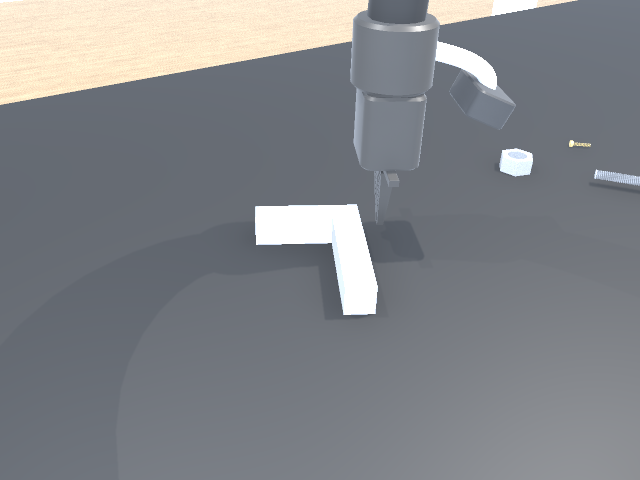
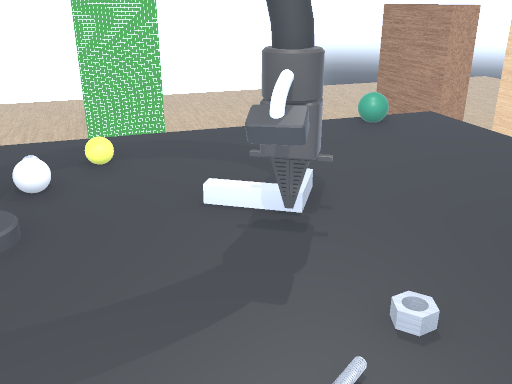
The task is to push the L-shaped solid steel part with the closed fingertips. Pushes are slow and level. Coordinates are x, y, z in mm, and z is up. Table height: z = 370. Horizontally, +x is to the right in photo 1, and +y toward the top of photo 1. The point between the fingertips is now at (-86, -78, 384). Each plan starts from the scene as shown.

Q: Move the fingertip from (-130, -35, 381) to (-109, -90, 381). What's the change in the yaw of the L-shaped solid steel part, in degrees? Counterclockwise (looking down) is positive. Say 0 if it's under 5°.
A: -15

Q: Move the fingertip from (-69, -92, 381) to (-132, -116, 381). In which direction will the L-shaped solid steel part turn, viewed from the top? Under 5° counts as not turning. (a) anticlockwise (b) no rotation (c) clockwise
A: b

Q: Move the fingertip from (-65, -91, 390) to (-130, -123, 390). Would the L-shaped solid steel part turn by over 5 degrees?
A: Yes.
